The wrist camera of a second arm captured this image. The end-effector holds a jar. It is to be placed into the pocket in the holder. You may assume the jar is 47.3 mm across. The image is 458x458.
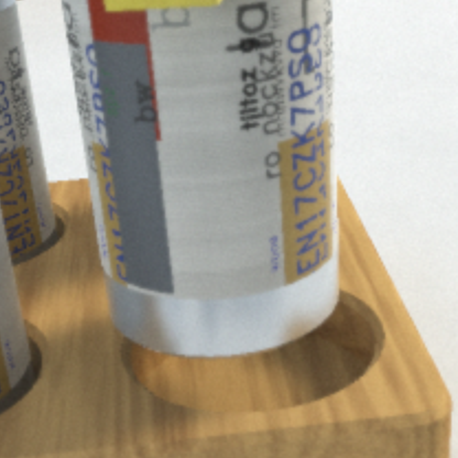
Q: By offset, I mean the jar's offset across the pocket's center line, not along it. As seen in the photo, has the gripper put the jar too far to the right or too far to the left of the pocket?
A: It has put it too far to the left.
